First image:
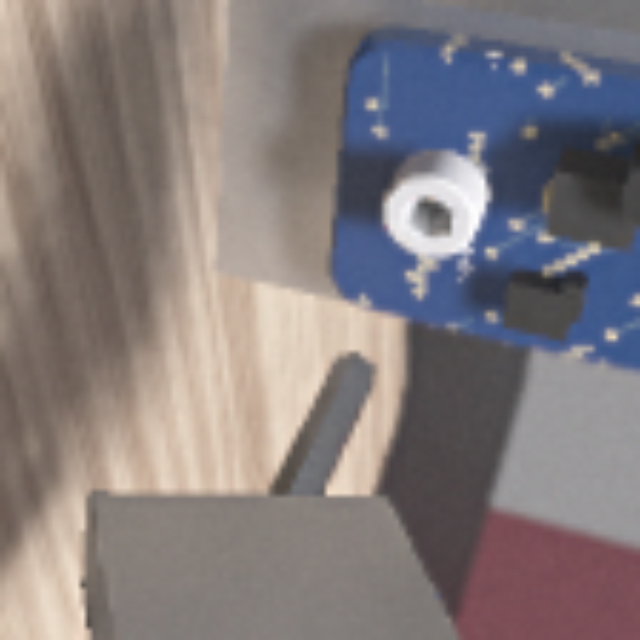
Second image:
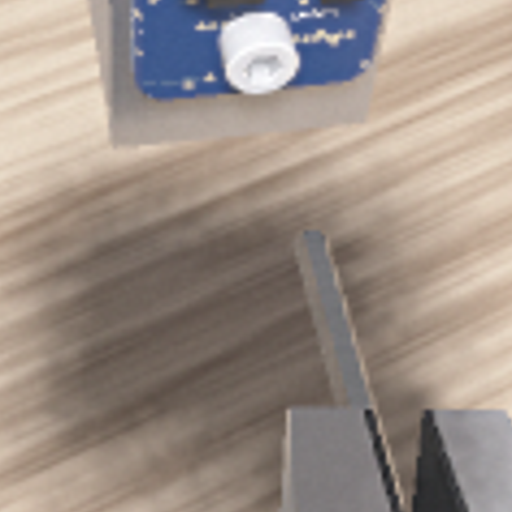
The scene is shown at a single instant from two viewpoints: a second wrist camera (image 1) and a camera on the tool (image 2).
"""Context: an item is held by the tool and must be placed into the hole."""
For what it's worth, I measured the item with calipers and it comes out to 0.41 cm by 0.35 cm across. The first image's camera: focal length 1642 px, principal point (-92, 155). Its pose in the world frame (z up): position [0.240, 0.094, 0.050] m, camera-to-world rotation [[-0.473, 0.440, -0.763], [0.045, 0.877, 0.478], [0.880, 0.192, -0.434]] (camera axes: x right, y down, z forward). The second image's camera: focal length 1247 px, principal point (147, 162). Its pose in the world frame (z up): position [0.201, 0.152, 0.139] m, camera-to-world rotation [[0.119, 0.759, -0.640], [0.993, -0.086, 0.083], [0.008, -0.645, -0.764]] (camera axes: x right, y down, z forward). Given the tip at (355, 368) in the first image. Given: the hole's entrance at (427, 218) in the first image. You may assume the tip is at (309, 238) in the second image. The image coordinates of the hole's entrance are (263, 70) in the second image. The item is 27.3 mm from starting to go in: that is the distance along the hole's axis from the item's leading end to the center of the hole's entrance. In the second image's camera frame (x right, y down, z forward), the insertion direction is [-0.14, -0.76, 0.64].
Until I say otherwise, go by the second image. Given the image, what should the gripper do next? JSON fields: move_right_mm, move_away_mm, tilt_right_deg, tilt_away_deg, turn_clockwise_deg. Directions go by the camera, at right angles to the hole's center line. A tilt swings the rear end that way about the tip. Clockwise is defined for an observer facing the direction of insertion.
{"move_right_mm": 0.2, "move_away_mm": 0.1, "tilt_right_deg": 0, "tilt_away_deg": 0, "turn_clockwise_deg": 0}
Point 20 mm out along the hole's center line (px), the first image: (376, 326)
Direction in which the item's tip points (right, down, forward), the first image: [0.47, -0.45, 0.76]
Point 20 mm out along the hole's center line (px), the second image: (297, 189)
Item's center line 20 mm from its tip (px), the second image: (352, 391)
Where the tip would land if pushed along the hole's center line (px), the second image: (261, 70)
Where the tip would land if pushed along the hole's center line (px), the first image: (428, 216)
